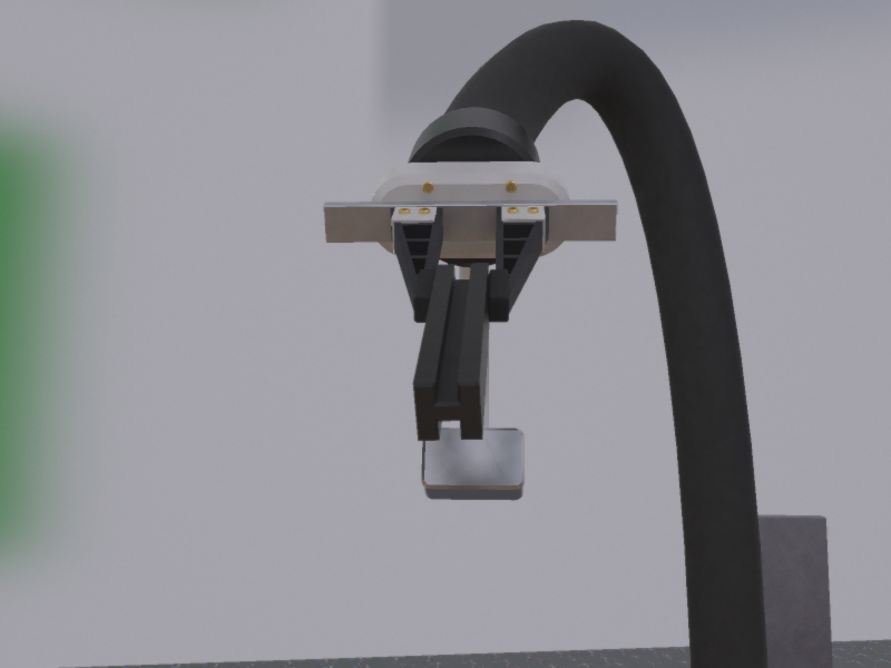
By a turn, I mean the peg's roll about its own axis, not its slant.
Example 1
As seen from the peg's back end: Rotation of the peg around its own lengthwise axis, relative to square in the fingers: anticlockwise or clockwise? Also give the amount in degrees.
Clockwise, 2.4°
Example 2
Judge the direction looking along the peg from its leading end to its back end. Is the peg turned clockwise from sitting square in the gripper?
No
